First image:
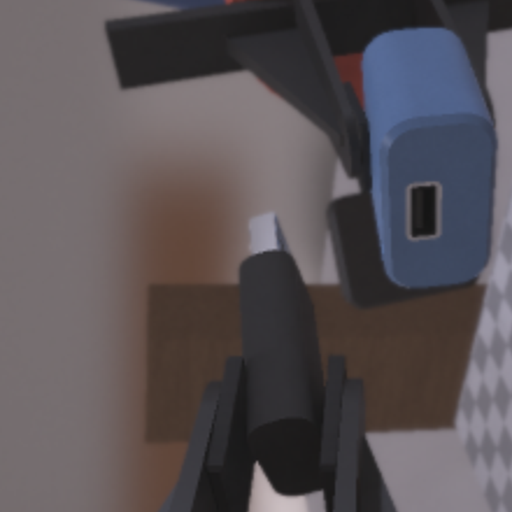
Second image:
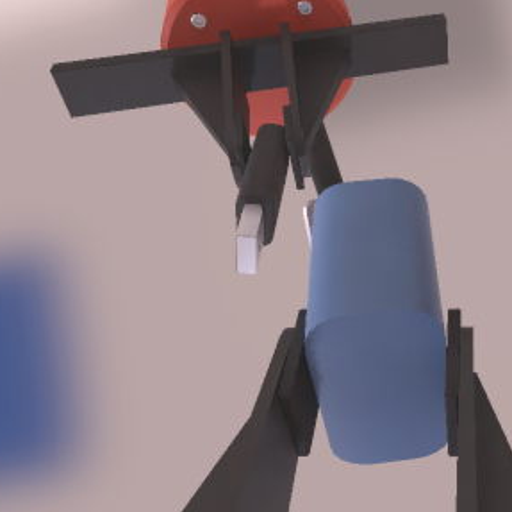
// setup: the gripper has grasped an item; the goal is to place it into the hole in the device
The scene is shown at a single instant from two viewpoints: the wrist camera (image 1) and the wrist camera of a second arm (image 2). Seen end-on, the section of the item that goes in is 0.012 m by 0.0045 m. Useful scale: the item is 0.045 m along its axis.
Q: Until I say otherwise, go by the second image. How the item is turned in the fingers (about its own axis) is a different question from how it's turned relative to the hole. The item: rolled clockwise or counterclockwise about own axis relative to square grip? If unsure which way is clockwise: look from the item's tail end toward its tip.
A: counterclockwise

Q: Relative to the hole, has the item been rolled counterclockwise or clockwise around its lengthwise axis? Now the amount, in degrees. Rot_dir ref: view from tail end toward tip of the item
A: 11.4 degrees counterclockwise

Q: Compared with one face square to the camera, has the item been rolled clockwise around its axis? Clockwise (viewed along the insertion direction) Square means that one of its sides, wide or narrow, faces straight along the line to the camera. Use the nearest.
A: yes

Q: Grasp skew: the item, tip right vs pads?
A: no

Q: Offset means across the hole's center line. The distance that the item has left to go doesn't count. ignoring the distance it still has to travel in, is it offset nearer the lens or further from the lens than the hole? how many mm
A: further from the lens, 16.1 mm

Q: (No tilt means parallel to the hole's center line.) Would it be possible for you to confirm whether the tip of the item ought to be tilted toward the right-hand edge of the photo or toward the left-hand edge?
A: It ought to be tilted toward the right-hand edge.

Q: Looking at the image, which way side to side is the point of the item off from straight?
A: Left
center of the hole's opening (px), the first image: (423, 211)
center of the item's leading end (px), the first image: (272, 240)
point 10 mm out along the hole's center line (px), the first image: (431, 245)
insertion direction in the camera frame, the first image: [-0.12, -0.64, 0.76]
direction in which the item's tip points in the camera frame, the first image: [-0.17, -0.61, 0.78]
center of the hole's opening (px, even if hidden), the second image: (363, 259)
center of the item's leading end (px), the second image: (246, 255)
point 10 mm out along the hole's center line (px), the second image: (363, 227)
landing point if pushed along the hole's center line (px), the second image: (237, 306)
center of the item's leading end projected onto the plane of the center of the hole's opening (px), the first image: (270, 184)
